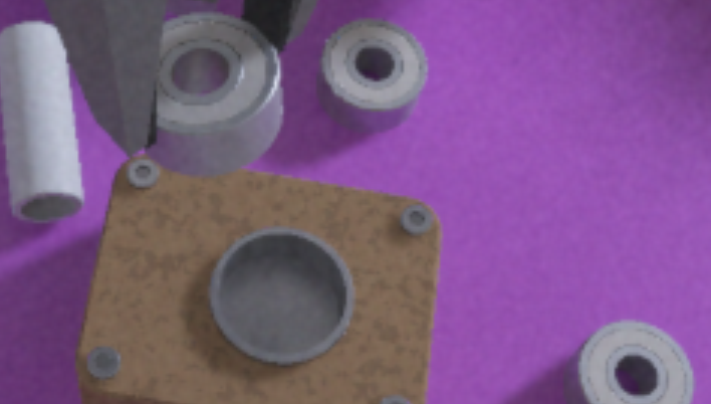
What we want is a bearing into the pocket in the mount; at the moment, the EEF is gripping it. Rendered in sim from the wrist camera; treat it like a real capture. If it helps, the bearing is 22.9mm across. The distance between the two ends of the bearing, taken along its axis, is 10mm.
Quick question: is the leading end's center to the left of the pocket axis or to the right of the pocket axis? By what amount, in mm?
17 mm left

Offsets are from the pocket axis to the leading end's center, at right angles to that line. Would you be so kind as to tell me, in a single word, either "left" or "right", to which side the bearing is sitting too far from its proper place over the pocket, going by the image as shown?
left

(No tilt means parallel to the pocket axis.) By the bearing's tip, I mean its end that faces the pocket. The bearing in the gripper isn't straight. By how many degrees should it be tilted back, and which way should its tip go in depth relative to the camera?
7.0°, tip away from the camera

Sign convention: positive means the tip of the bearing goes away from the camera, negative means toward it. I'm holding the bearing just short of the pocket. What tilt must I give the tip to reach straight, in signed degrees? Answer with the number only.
7.0

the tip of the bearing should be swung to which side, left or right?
left

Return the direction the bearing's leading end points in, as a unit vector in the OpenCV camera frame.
[0.08, 0.52, 0.85]

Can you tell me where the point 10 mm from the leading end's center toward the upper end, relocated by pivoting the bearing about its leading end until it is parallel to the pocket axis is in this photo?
[210, 81]

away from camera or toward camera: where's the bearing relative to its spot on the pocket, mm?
away from camera, 9 mm

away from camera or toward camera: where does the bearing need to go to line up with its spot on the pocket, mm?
toward camera, 9 mm

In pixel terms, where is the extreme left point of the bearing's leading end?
[134, 108]

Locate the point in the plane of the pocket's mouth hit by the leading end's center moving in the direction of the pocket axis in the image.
[197, 229]

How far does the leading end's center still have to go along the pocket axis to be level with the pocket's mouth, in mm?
44 mm

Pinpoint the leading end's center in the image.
[207, 114]

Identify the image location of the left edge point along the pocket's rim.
[219, 281]

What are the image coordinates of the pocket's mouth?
[282, 292]

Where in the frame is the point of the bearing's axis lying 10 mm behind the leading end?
[200, 72]

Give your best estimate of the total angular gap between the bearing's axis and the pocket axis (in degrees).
11.9
